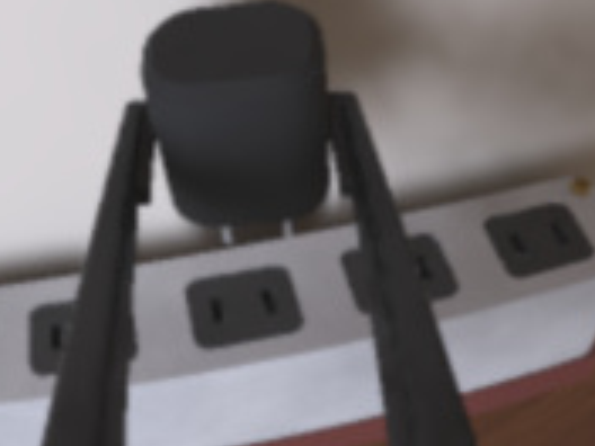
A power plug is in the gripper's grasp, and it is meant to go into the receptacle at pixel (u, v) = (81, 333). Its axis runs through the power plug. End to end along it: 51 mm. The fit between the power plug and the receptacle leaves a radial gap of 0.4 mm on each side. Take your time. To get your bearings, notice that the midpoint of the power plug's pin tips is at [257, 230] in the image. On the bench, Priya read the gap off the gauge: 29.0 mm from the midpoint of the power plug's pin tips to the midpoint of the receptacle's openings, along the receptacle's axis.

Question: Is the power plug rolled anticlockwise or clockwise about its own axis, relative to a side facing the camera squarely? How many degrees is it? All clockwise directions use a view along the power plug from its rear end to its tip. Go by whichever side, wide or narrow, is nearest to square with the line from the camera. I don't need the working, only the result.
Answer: 4 degrees clockwise
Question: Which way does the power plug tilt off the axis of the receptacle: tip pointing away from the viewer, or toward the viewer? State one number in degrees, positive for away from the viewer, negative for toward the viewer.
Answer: 1
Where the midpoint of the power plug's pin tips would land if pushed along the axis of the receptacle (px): [263, 307]
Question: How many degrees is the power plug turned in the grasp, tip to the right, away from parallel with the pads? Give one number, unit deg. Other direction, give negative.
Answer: 4
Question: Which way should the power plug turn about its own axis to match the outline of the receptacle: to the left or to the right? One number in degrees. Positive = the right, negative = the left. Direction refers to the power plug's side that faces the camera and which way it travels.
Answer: 9
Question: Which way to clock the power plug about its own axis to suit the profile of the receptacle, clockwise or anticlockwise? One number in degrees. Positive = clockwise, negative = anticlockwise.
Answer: -9
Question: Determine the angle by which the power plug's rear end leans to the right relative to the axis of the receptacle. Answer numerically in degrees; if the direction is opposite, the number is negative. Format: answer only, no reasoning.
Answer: -3
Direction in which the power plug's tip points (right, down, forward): [0.10, 0.75, 0.66]
